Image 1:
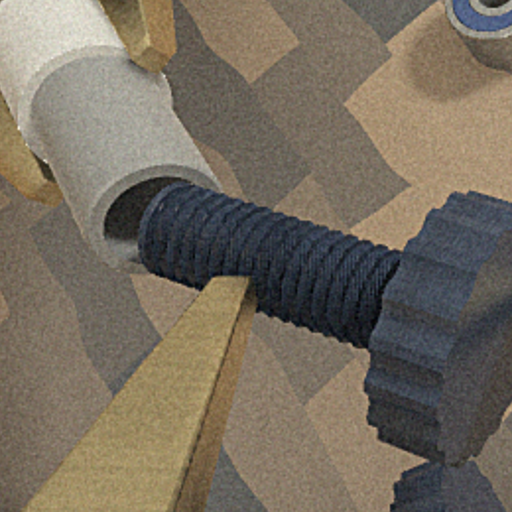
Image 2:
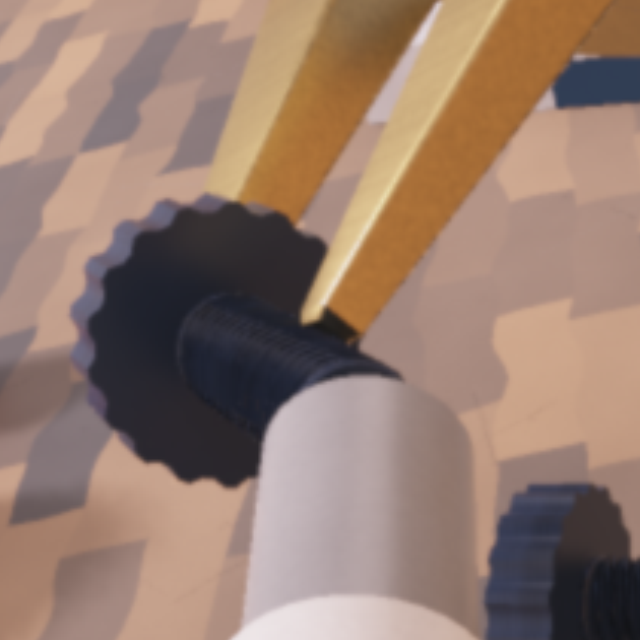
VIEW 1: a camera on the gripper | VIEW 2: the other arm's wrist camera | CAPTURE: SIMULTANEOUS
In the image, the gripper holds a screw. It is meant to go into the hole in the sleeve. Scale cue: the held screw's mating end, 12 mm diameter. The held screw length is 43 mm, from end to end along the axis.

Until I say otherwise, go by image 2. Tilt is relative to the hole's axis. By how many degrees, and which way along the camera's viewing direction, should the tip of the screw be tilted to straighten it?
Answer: 26° away from the camera
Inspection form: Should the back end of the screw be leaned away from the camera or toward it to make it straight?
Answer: The back end should be leaned 26° toward the camera.
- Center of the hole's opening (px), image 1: [158, 221]
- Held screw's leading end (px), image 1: [170, 228]
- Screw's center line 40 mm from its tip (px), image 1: [472, 331]
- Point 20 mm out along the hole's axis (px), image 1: [217, 326]
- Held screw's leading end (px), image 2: [356, 430]
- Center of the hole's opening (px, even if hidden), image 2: [370, 458]
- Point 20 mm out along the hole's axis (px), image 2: [376, 313]
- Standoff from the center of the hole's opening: 3.2 mm
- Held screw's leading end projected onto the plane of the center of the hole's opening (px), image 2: [355, 455]
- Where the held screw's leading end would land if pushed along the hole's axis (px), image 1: [161, 213]
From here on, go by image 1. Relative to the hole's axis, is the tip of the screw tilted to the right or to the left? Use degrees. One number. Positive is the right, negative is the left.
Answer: -33
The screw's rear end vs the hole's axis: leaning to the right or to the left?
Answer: Right
